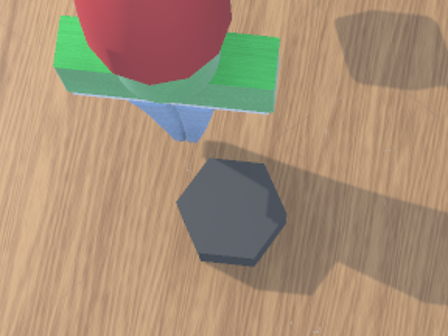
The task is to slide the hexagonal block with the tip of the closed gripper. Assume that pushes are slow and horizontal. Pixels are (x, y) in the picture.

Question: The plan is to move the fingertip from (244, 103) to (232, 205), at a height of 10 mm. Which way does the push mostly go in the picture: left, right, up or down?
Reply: down

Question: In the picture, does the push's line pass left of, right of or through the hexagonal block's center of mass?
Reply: Through it

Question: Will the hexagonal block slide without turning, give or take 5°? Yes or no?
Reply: Yes
